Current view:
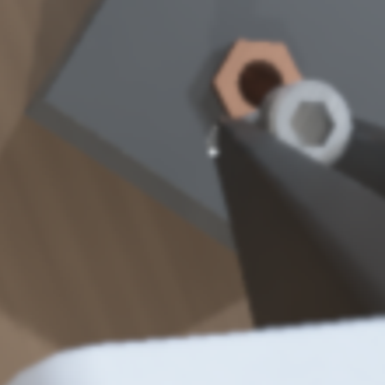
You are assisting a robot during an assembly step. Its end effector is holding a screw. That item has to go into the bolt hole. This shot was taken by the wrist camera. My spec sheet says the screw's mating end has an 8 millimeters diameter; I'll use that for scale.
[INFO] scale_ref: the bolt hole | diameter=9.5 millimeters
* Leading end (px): (229, 142)
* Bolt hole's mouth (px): (261, 84)
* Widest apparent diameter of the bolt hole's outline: 52 px
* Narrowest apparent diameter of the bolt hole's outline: 47 px
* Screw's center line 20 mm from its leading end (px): (264, 134)
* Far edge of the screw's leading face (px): (248, 137)
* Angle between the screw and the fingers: 25°
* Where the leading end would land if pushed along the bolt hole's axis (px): (215, 145)
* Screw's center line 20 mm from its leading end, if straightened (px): (268, 134)
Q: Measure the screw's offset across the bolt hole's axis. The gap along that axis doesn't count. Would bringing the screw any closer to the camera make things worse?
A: Yes
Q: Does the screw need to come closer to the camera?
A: No.
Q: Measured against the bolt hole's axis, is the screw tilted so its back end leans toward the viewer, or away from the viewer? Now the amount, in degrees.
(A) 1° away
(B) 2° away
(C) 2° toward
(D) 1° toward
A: C
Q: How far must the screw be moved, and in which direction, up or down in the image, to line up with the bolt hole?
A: 8.5 mm up
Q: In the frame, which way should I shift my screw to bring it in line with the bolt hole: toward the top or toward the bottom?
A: top
